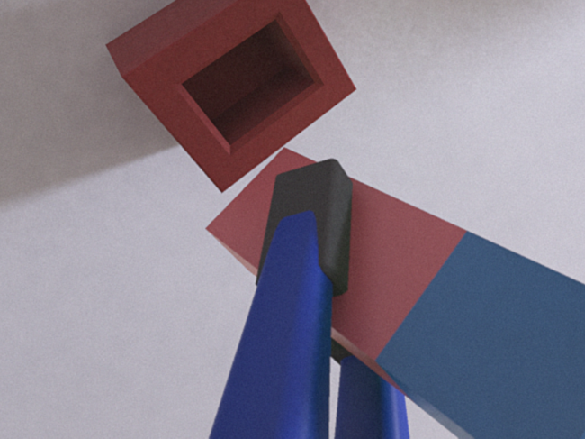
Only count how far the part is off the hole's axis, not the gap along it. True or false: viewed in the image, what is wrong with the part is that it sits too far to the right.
False

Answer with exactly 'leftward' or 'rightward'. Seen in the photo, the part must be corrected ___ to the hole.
rightward

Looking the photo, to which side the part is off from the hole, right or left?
Left

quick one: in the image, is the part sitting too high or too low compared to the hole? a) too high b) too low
b

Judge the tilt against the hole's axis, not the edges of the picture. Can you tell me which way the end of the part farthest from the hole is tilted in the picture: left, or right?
Right

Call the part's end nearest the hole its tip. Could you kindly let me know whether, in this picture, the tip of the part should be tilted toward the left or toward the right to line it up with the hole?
The tip should be tilted toward the right.

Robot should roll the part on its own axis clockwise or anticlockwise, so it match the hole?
clockwise

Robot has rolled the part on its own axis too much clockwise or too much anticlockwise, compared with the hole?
anticlockwise
